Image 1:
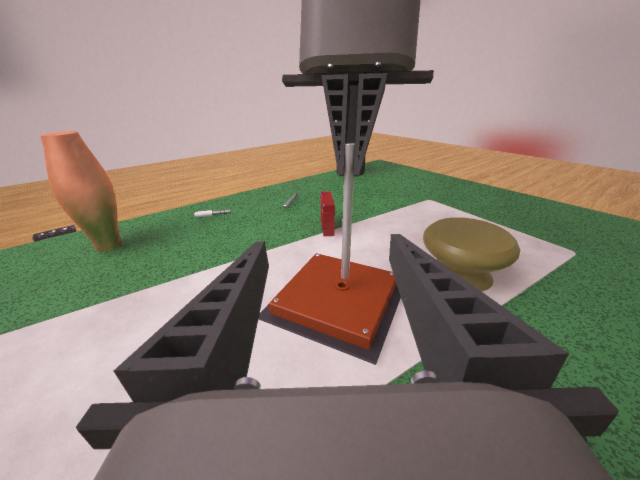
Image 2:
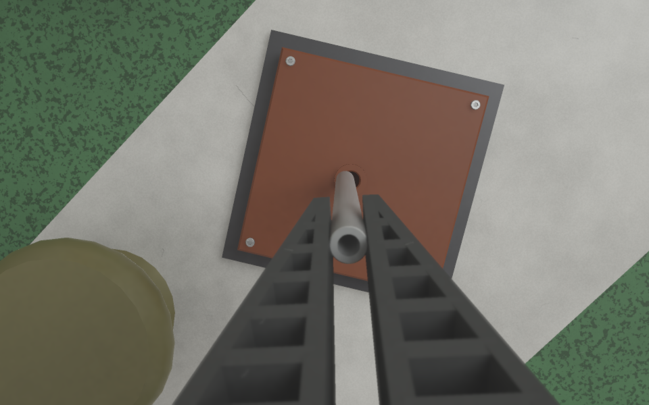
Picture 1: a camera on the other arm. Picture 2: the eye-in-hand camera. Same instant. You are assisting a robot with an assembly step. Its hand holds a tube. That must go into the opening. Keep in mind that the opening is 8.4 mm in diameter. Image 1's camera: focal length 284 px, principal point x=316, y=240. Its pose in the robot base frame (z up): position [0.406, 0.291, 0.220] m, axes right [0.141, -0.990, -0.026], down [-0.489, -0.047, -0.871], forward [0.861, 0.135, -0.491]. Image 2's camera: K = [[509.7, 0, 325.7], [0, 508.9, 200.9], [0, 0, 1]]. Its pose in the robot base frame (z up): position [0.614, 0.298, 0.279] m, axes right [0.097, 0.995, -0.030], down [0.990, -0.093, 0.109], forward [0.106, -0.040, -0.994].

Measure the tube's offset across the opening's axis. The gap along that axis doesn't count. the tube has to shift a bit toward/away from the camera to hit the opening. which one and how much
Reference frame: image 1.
away, 1.3 mm
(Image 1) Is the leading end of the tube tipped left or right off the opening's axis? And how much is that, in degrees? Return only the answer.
left, 0.4°
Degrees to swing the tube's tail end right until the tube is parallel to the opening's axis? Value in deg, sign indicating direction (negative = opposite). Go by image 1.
-0.4
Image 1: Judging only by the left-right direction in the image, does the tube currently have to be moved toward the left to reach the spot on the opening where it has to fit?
Yes
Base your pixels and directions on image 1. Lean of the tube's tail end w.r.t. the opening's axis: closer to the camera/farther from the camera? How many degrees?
farther, 2.4°
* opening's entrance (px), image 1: x=342, y=284
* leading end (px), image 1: x=345, y=276
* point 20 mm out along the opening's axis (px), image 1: x=342, y=268
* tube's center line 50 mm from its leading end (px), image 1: x=346, y=230
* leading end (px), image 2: x=345, y=179
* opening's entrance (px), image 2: x=350, y=180
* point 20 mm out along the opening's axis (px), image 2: x=351, y=183
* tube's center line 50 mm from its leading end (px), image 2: x=345, y=195
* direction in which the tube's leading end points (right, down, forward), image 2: [0.03, -0.15, 0.99]
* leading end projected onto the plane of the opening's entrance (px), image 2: x=344, y=178
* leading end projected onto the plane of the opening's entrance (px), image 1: x=344, y=285
